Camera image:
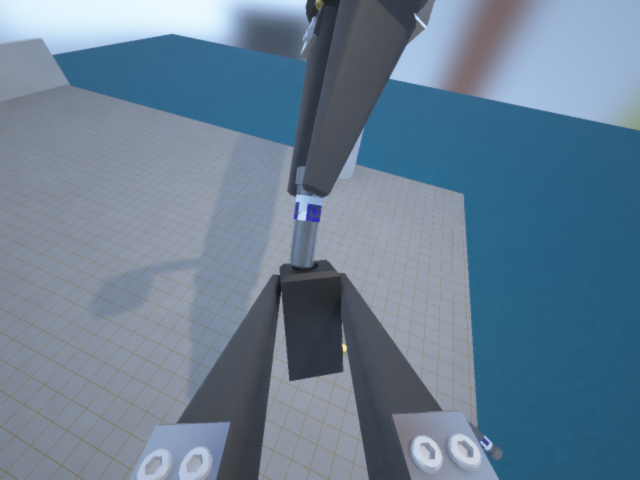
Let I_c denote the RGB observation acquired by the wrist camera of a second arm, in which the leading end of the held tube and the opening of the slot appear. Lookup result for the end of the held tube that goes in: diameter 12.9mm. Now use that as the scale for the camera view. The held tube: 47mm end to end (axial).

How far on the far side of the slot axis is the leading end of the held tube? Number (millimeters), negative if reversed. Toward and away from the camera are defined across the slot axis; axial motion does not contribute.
-5
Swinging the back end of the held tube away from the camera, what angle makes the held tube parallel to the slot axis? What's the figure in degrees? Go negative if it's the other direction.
-4
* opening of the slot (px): [305, 266]
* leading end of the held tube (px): [300, 265]
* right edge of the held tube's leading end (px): [311, 266]
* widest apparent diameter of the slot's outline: 27 px
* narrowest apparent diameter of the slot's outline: 8 px
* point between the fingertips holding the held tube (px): [305, 195]
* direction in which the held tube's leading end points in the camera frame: [-0.14, 0.98, 0.15]
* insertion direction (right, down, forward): [0.05, 0.97, 0.23]
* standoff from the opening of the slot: 2 mm
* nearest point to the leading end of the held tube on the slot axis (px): [304, 262]
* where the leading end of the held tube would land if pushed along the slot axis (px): [300, 269]
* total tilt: 12°
